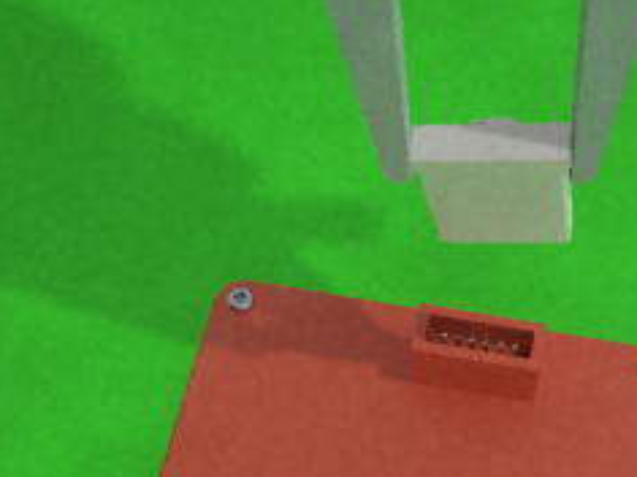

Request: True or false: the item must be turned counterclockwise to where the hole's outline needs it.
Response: False
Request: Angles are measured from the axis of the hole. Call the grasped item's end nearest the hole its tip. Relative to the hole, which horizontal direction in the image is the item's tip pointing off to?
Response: Right
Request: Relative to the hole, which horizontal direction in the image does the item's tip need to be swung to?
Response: Left
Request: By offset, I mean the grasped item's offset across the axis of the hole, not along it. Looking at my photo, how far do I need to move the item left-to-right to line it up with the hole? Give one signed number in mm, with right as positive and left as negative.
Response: -3 mm
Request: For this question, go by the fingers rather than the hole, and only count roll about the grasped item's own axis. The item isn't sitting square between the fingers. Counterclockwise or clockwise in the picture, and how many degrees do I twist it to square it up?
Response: Counterclockwise, 7°
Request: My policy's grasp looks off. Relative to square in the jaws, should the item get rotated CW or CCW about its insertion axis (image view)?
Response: CCW
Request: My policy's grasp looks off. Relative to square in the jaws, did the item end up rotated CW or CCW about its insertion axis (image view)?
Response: CW
